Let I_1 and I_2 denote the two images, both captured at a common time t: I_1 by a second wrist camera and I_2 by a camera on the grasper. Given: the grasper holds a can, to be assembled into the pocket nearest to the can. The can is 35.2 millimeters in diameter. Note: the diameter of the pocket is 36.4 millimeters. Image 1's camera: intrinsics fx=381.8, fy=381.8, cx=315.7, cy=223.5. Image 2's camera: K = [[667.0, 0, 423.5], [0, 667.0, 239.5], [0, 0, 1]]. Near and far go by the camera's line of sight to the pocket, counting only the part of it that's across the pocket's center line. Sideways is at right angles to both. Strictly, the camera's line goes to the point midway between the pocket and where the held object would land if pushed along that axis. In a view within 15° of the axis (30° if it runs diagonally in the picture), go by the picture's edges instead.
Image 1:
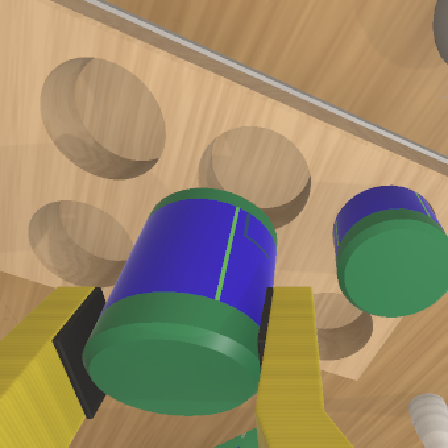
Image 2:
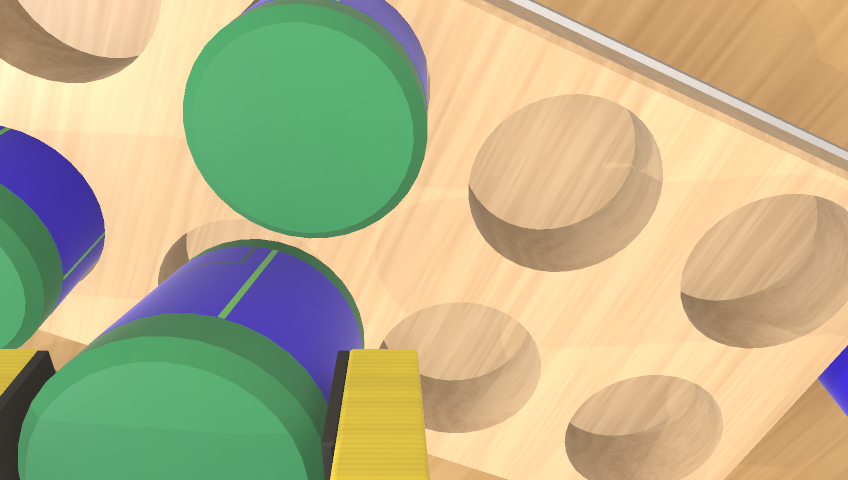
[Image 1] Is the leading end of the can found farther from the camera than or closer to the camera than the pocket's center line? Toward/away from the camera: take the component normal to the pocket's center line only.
farther

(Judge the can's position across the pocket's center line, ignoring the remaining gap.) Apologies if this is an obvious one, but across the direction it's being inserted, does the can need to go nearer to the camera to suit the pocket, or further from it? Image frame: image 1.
nearer

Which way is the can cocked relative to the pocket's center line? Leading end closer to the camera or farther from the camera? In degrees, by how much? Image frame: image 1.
11 degrees closer

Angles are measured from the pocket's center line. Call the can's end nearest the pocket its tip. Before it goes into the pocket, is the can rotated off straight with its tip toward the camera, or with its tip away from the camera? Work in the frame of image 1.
It's rotated with its tip toward the camera.

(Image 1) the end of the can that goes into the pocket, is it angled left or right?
left
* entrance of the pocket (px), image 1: (254, 182)
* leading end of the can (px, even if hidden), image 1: (215, 234)
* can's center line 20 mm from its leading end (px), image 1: (199, 290)
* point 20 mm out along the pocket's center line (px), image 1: (244, 210)
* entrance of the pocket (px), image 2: (247, 298)
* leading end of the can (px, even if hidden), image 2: (263, 334)
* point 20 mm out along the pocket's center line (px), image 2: (221, 359)
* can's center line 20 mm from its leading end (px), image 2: (229, 390)
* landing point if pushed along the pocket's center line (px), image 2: (286, 269)
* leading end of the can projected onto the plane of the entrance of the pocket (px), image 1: (230, 201)

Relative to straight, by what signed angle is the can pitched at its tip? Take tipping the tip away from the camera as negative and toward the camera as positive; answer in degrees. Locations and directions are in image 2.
-12°

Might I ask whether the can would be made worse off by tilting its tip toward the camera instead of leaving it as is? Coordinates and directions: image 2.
No
